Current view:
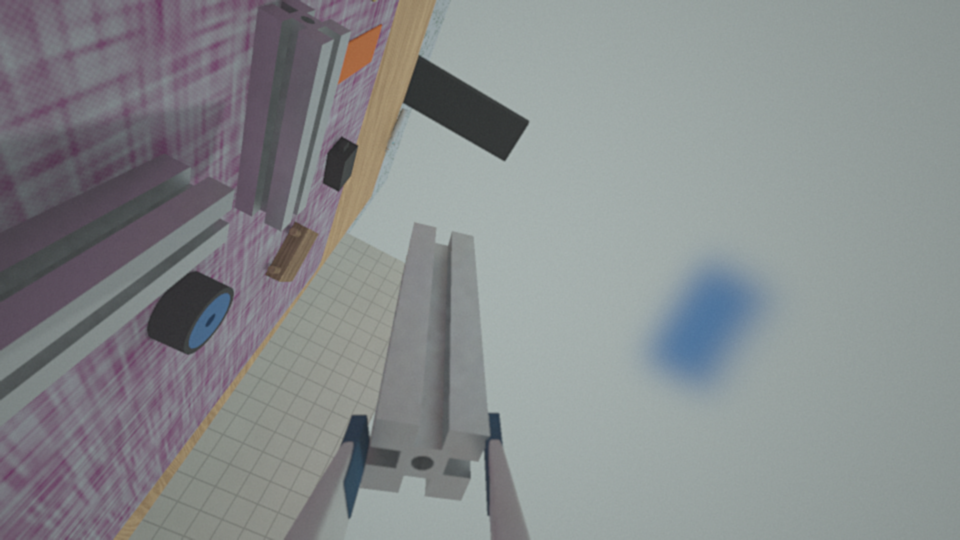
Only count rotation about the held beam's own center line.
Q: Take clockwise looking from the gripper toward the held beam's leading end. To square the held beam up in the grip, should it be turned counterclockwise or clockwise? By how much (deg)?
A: 16 degrees counterclockwise
